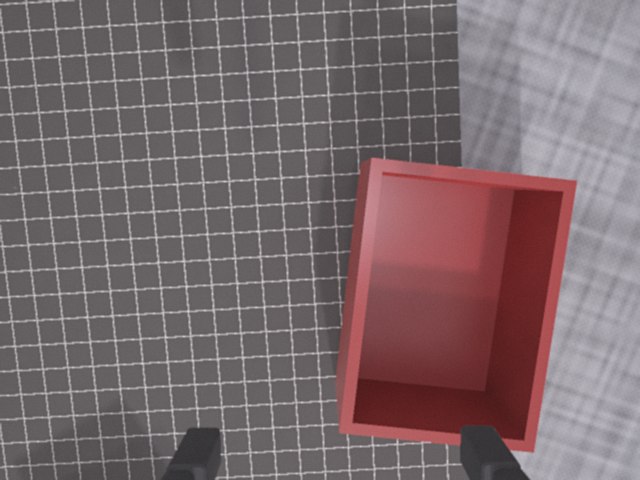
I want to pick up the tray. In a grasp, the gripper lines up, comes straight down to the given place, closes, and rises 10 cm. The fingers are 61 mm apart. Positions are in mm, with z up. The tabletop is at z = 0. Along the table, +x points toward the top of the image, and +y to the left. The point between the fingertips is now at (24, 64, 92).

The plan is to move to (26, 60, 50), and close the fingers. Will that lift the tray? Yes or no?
No

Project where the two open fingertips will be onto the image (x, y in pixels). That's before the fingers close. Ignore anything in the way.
(256, 378) and (437, 376)

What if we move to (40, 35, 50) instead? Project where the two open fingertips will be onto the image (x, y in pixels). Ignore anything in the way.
(328, 336) and (512, 334)

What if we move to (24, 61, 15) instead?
(264, 350) and (415, 349)

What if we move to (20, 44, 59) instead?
(302, 404) and (493, 403)

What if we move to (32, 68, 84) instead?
(209, 402) and (435, 400)

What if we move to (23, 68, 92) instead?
(205, 449) and (444, 448)

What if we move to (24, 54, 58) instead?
(269, 392) and (459, 391)

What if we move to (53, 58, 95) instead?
(240, 337) and (490, 336)
